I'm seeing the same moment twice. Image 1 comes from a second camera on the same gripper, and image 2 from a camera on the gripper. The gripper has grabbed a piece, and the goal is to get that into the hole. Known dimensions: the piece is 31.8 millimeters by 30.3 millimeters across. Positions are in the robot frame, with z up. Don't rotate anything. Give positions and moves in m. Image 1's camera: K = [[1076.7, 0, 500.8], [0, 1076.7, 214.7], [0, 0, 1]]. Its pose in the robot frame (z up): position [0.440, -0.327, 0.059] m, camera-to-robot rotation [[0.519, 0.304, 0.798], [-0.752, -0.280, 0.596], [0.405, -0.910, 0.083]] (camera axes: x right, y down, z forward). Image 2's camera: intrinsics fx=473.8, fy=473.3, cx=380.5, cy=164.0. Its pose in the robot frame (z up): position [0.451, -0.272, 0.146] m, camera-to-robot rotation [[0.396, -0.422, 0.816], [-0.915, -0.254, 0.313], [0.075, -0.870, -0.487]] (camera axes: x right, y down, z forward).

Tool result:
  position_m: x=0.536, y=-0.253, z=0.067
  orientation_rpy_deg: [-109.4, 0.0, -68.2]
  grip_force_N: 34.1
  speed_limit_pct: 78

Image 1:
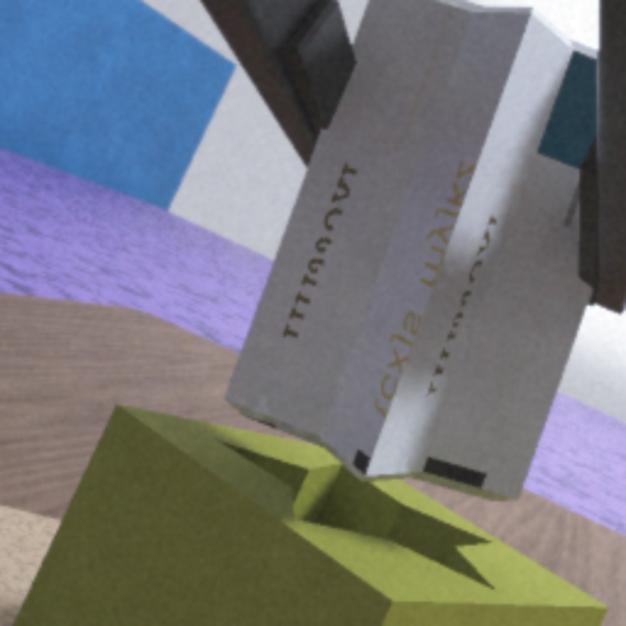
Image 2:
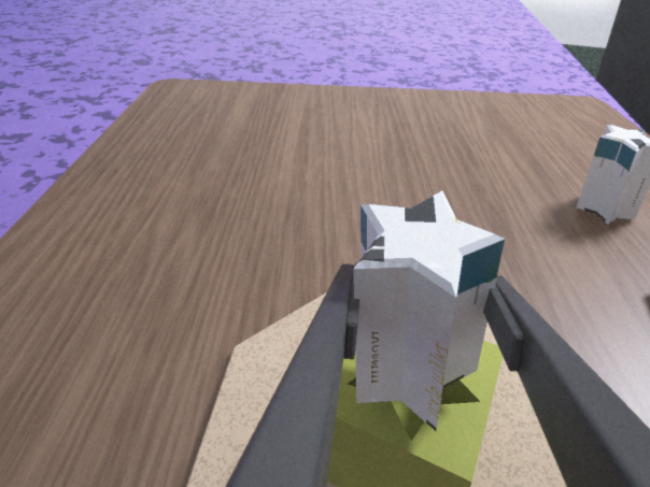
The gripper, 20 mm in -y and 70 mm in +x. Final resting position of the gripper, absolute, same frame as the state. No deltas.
x=0.606, y=-0.273, z=0.067

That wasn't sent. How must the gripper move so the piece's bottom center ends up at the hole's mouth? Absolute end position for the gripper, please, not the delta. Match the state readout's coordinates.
x=0.540, y=-0.253, z=0.061

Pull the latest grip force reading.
34.1 N
